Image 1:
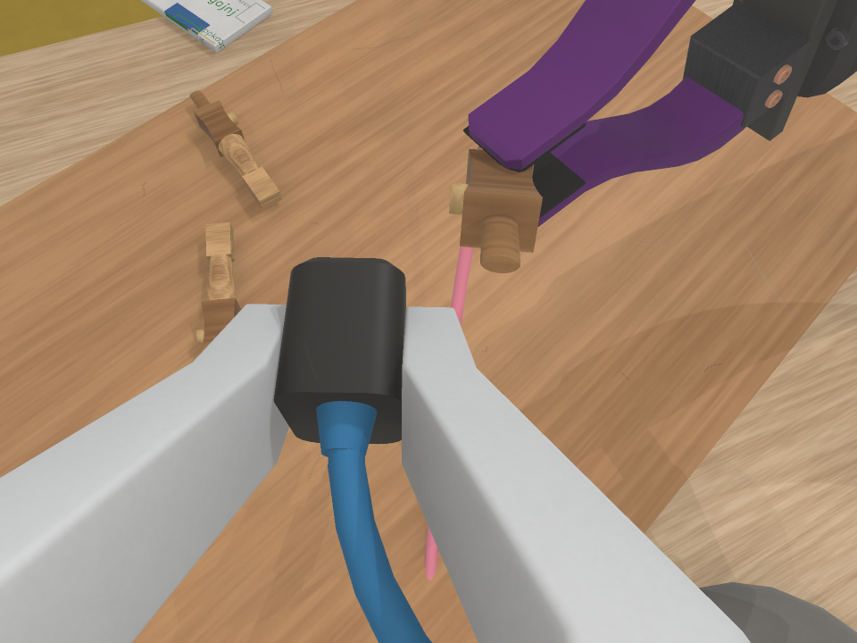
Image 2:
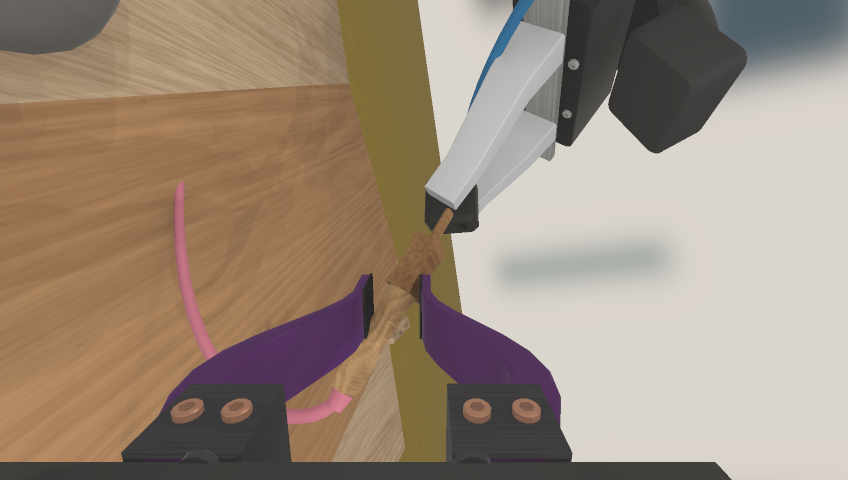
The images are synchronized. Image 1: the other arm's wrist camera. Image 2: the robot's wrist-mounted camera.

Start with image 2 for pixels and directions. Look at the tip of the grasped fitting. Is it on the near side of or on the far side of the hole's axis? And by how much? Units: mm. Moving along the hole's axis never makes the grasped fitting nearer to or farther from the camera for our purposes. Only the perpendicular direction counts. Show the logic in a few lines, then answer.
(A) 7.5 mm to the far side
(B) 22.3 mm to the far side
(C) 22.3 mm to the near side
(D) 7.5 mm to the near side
Image 2: leading end at (449, 212), hole at (461, 226)
Image 1: leading end at (500, 264), hole at (356, 276)
Let g be the gap along the axis, d the offset away from image 2's camera, and s the offset to the right in image 2
s ≈ -5.1 mm
In image 2 it looks -5.9 mm out along the axis: 0.92 g + 0.4 d + 0.01 s = -5.9
In image 1 it looks 22.7 mm across the axis (right is positive): -0.95 d - 0.3 s = 22.7
Solving: g = 3.3 mm, d = -22.3 mm
Answer: C
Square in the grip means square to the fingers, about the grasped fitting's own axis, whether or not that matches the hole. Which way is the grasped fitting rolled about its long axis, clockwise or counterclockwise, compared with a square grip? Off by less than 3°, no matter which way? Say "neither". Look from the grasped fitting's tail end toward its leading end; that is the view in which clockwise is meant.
Counterclockwise
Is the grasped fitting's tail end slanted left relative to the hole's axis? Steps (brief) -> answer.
Leading end at (449, 212)
50 mm back along its center line: (384, 321)
If it were straight, that would be at (449, 339)
The difference has a component of 65.0 px left
At about 2.77 px/mm, that's 65.0 / 2.77 = 23.5 mm
Its tail end leans asin(23.5 / 50) = 28° that way, so its leading end points right
Answer: Yes
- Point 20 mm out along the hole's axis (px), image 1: (364, 176)
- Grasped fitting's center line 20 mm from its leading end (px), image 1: (499, 211)
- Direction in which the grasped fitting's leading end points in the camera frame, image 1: [-0.09, 0.58, -0.81]
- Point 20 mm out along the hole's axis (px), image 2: (461, 268)
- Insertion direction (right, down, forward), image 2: [0.02, -0.93, 0.37]
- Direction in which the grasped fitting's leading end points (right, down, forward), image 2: [0.49, -0.82, 0.30]
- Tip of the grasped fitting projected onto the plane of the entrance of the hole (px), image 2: (449, 204)
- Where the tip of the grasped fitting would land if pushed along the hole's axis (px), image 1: (501, 282)
